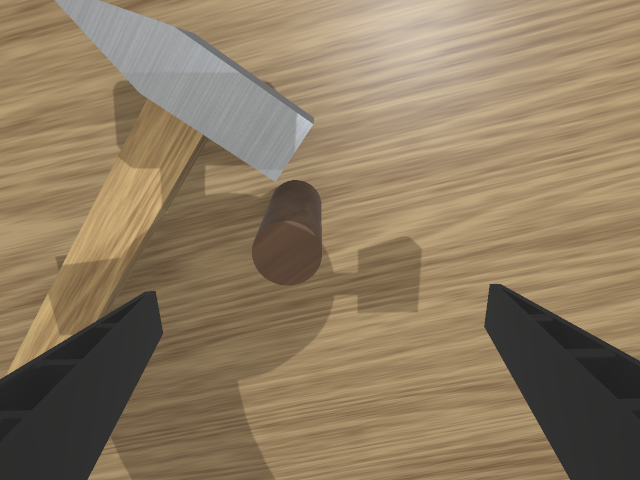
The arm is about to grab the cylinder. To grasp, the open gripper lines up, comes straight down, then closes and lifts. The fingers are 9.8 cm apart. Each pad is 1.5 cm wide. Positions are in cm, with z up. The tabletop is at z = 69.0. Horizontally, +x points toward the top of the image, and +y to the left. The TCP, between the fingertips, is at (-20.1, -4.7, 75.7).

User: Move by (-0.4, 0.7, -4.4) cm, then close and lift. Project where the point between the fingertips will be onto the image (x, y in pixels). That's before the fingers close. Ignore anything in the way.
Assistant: (305, 262)

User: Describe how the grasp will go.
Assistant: A finger catches its edge, and pushes it aside.

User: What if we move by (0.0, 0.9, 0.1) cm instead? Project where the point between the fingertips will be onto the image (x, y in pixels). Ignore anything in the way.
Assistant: (291, 311)

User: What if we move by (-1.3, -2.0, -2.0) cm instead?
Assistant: (378, 312)
